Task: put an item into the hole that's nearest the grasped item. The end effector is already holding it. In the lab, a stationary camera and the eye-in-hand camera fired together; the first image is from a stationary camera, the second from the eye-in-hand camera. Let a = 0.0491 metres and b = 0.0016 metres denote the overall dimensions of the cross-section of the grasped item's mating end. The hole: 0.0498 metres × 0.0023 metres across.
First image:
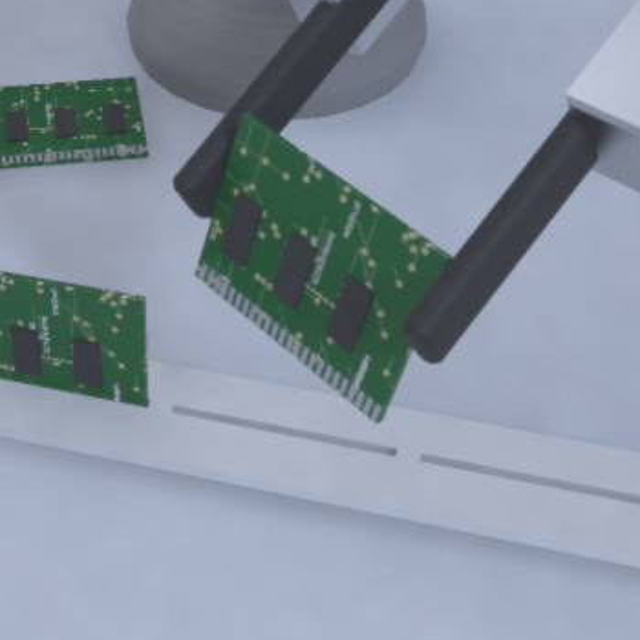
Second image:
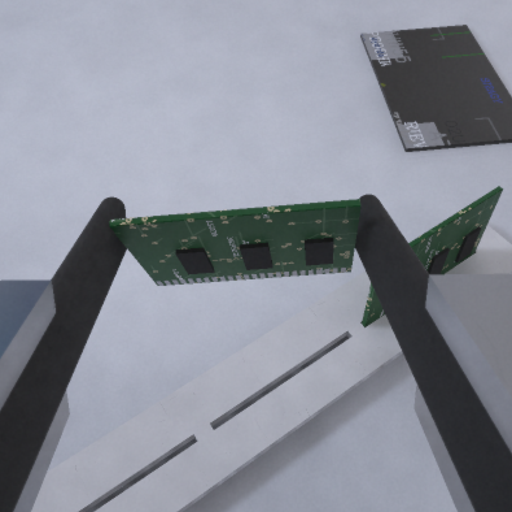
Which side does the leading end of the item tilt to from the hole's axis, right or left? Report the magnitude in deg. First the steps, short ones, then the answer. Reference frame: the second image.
Leading end at (253, 276)
30 mm back along its center line: (238, 229)
If it were straight, that would be at (249, 198)
The difference has a component of 10.5 px left
At about 4.76 px/mm, that's 10.5 / 4.76 = 2.2 mm
Its top leans asin(2.2 / 30) = 4° that way, so its leading end points right
Final answer: 4° right
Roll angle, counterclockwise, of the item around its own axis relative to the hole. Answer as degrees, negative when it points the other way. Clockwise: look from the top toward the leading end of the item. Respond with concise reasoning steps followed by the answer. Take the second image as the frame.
Across its leading end, its midline runs from (160, 283) to (348, 269)
Matched to the hole, that would run from (173, 332) to (328, 223)
So it's rolled about 32° clockwise
Final answer: -32
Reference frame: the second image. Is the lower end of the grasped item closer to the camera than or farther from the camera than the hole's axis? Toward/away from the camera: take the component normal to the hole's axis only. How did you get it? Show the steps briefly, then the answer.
The second image: leading end at (253, 276), hole at (284, 377)
The first image: leading end at (283, 345), hole at (281, 430)
Let g be the gap along the axis, d the offset away from the second image's camera, and s the offset to the right in the second image
s ≈ -8.0 mm
In the second image it looks 24.0 mm out along the axis: 0.4 g + 0.92 d + 0.05 s = 24.0
In the first image it looks 16.1 mm out along the axis: 0.66 g - 0.55 d + 0.51 s = 16.1
Solving: g = 38.7 mm, d = 9.7 mm
Final answer: Farther
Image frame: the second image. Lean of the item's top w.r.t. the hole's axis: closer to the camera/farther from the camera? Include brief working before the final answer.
Leading end at (253, 276)
30 mm back along its center line: (238, 229)
If it were straight, that would be at (249, 198)
The difference has a component of 27.5 px closer to the camera
At about 3.7 px/mm, that's 27.5 / 3.7 = 7.4 mm
Its top leans asin(7.4 / 30) = 14° that way, so its leading end points farther from the camera
Final answer: Closer
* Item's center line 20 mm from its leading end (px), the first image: (313, 262)
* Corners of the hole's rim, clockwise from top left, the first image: (172, 404), (397, 448), (395, 456), (169, 412)
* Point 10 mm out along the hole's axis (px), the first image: (283, 398)
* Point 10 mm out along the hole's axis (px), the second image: (284, 362)
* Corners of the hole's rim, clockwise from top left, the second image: (209, 423), (347, 330), (352, 336), (213, 430)
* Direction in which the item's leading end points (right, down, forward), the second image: [0.11, 0.45, 0.89]
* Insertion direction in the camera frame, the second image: [0.03, 0.66, 0.75]
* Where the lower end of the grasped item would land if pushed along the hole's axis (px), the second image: (257, 346)
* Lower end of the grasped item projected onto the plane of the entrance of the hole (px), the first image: (275, 475)
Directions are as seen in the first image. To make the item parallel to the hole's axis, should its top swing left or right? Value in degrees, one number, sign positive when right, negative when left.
-13
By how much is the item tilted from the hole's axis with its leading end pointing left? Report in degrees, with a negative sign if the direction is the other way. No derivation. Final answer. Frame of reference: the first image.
13
